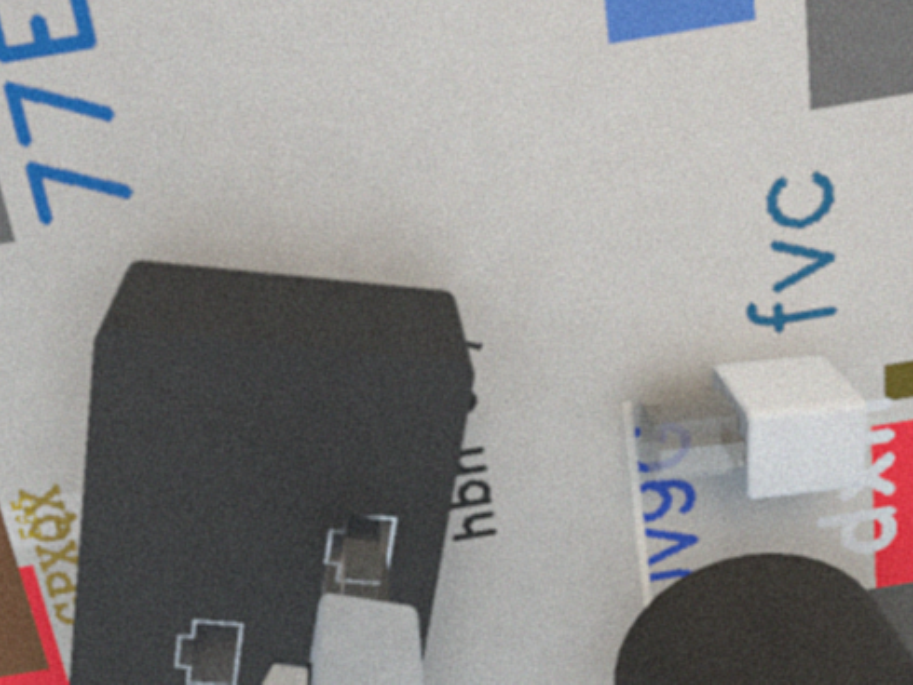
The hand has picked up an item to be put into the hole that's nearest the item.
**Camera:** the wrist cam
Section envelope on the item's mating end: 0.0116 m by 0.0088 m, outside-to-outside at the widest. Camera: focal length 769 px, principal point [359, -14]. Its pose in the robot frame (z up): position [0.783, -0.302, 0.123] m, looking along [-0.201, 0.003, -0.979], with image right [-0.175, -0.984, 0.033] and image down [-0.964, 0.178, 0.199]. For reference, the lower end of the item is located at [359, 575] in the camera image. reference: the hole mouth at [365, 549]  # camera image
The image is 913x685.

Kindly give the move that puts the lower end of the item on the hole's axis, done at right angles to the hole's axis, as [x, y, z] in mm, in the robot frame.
[-1.2, -1.0, 0.0]
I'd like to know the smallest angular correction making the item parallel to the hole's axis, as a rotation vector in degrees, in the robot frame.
[0, -12, 0]
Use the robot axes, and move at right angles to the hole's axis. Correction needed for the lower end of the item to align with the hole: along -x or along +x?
-x
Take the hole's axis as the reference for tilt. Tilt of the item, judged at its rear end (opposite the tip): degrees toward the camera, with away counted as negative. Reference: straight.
12°
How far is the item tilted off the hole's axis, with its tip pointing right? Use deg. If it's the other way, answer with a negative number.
1
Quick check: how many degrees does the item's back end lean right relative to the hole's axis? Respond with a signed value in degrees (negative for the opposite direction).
-1
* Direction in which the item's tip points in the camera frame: [0.00, 0.00, 1.00]
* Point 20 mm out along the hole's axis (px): [371, 682]
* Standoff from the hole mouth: 5.4 mm
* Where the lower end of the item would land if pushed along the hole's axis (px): [358, 544]
